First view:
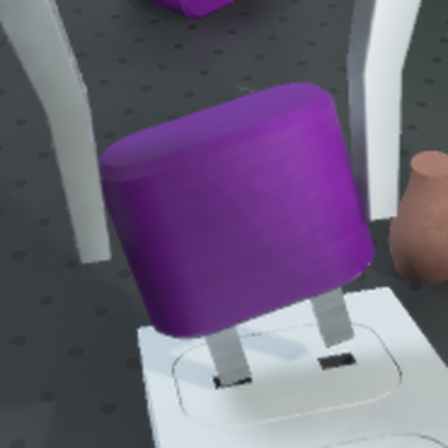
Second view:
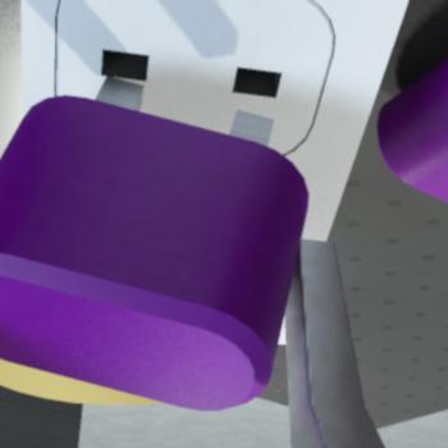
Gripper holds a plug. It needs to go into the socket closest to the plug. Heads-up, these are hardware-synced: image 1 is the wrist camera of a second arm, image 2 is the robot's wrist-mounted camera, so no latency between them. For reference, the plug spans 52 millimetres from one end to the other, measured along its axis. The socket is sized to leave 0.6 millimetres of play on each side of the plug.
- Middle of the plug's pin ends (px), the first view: (287, 358)
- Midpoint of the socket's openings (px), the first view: (285, 370)
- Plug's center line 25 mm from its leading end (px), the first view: (252, 250)
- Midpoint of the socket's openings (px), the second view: (191, 74)
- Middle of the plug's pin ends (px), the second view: (189, 105)
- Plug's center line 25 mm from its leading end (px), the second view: (151, 206)
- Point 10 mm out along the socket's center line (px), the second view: (189, 113)
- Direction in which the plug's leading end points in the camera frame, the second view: [0.20, -0.74, 0.64]
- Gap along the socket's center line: 4.2 mm
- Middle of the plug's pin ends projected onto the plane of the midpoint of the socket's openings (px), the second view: (190, 89)
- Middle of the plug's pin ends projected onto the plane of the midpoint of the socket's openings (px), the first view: (289, 377)

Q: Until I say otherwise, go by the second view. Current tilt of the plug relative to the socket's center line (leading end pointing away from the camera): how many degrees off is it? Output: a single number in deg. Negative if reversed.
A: 1

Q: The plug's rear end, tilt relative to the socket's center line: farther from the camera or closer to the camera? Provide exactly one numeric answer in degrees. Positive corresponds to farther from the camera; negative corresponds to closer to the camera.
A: -1

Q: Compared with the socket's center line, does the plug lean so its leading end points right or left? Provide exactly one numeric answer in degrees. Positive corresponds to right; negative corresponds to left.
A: 12

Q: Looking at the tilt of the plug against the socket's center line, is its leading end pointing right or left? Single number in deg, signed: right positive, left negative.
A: 12

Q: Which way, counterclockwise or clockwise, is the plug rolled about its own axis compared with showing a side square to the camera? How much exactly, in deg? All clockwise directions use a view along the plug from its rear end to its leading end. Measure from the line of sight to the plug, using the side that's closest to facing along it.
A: 10° counterclockwise

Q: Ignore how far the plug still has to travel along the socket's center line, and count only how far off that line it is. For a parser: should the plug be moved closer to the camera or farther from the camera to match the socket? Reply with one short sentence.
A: It should be moved closer to the camera.

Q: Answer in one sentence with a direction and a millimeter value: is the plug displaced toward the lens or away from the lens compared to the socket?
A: It is displaced 3.1 mm away from the lens.
